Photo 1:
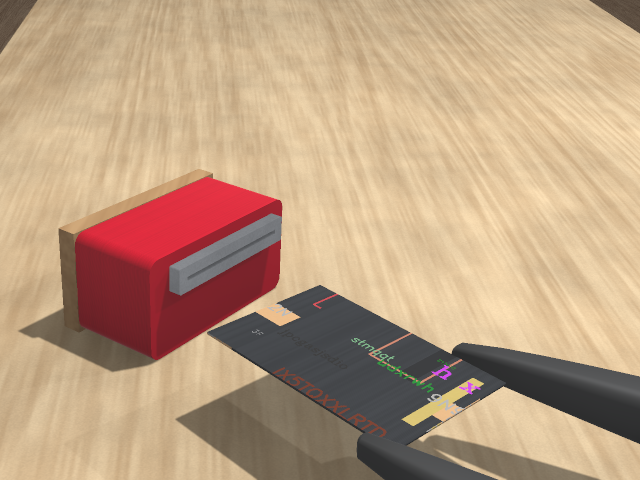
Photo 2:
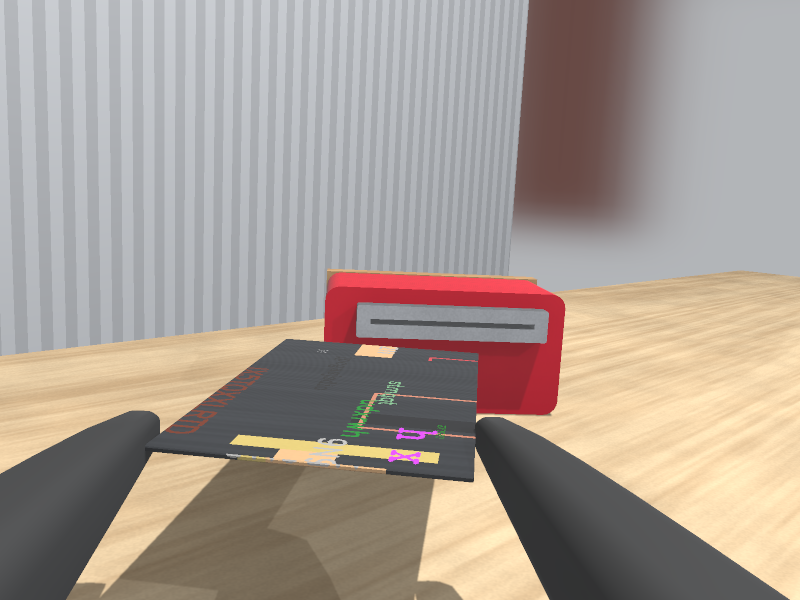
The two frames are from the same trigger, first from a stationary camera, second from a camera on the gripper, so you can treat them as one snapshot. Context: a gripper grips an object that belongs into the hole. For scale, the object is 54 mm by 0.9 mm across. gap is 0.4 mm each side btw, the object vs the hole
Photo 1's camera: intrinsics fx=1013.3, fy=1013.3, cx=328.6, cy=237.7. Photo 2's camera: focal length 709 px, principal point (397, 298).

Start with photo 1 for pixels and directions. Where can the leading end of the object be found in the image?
(265, 308)
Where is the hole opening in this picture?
(233, 253)
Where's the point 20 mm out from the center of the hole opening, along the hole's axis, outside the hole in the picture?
(274, 268)
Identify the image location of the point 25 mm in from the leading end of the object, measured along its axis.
(314, 336)
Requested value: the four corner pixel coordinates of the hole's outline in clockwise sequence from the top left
(188, 276), (274, 230), (274, 233), (188, 280)
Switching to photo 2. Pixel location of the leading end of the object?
(381, 347)
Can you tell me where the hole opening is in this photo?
(453, 324)
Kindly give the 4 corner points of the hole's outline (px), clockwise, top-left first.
(372, 319), (532, 324), (532, 329), (372, 324)
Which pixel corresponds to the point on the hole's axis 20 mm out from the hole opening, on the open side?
(463, 337)
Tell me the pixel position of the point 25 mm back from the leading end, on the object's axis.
(366, 369)
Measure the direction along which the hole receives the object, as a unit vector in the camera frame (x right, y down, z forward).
[-0.08, -0.16, 0.98]
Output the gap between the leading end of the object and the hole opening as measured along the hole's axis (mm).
35.3 mm
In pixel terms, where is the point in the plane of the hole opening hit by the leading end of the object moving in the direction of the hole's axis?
(375, 323)
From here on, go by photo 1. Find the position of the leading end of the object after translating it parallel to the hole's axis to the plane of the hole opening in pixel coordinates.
(190, 278)
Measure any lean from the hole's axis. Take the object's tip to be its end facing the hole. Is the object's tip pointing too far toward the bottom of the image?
No
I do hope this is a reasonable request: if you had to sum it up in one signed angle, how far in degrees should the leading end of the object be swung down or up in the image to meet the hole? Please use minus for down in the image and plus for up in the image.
-6°
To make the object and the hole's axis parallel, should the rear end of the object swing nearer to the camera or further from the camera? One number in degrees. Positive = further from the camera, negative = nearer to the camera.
9
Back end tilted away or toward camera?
toward
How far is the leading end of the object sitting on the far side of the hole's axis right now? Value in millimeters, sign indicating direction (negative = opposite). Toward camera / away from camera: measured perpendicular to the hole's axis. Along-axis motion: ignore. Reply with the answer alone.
-21.3
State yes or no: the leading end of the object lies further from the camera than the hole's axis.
no
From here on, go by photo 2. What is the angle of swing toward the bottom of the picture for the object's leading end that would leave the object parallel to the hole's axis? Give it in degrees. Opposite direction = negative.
0
